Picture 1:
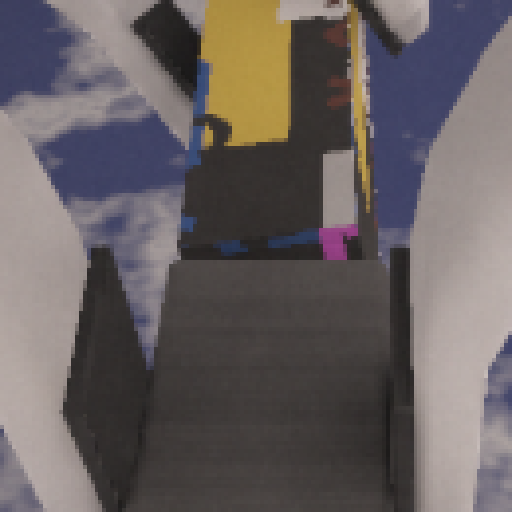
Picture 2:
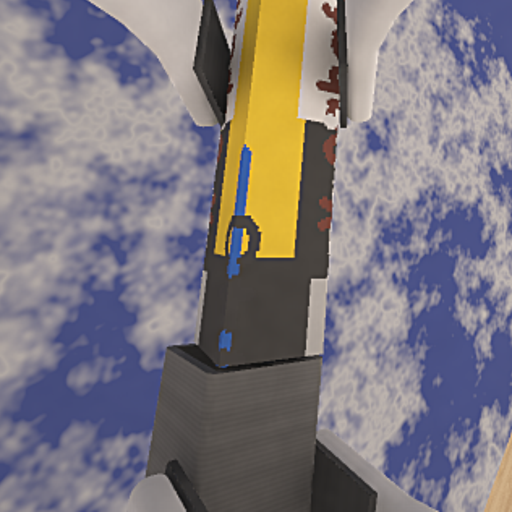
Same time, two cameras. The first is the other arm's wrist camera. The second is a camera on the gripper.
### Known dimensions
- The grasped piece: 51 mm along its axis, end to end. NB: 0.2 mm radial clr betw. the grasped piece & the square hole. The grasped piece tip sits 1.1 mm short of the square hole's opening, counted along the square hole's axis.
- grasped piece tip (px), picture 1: (287, 305)
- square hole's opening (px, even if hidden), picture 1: (287, 342)
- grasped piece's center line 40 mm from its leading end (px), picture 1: (292, 32)
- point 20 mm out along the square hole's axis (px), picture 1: (297, 188)
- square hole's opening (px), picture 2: (244, 352)
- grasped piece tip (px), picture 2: (256, 347)
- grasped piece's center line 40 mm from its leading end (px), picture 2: (284, 60)
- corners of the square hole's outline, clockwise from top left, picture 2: (176, 347), (265, 338), (313, 356), (216, 370)
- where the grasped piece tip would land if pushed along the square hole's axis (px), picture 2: (255, 356)
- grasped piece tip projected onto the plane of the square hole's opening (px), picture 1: (286, 314)

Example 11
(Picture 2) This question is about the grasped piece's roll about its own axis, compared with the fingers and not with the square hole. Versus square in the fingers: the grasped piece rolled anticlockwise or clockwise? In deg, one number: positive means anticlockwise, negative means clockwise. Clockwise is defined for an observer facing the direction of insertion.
28

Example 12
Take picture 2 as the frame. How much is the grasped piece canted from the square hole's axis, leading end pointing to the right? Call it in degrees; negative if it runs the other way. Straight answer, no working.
1

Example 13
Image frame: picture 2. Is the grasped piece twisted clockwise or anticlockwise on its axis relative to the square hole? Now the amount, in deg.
clockwise, 8°

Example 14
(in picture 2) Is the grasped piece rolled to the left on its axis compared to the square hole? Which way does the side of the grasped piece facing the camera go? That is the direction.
yes

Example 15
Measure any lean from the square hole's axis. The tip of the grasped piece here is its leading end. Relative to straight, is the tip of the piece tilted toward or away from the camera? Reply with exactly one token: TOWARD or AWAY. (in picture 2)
AWAY

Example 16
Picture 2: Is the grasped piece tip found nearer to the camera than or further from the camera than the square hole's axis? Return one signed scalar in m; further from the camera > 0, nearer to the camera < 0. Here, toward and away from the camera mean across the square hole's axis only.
-0.0024

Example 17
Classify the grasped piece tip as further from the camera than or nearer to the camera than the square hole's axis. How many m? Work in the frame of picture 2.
nearer, 0.0024 m
